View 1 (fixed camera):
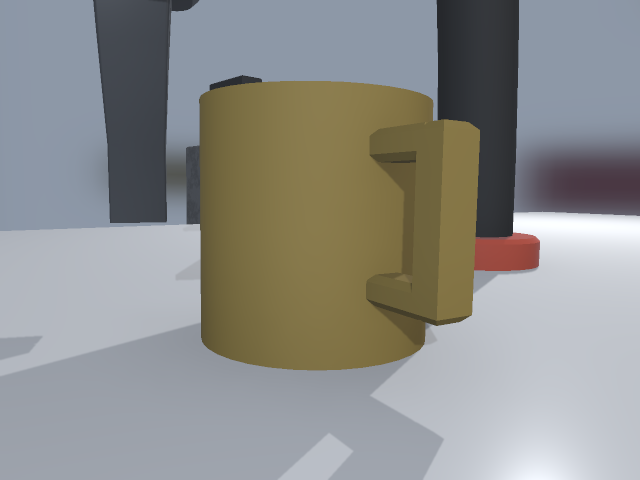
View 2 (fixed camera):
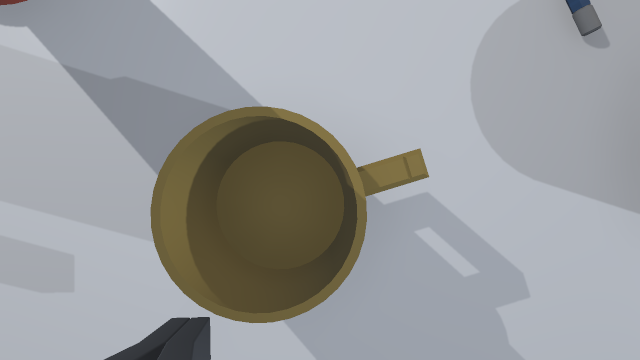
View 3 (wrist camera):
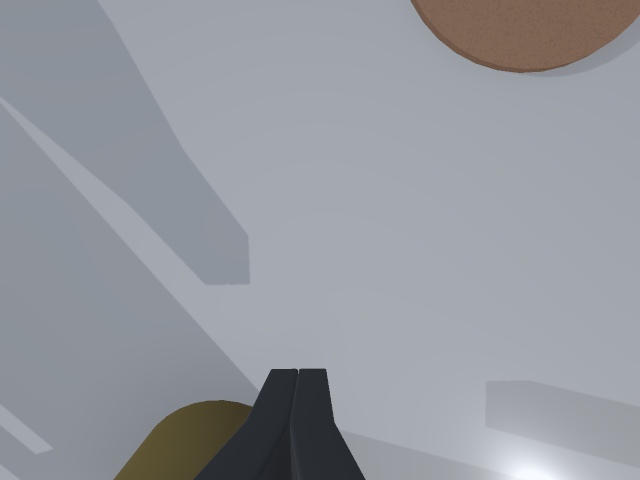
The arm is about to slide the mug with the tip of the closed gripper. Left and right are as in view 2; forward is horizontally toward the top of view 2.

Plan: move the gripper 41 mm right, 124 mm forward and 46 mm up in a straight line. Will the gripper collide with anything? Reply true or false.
true
